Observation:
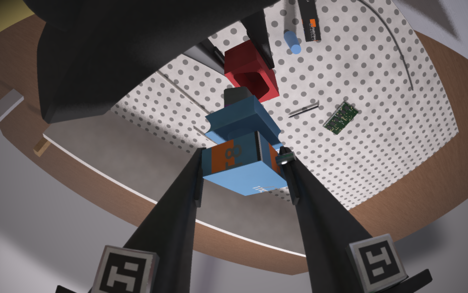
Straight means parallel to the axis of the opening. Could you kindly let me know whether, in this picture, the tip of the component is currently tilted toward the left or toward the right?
The tip is tilted toward the left.
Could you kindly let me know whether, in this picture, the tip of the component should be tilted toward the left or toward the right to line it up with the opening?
The tip should be tilted toward the right.
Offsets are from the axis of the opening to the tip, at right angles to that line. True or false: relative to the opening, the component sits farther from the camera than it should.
False
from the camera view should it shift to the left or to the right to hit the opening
to the right
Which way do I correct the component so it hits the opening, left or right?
right
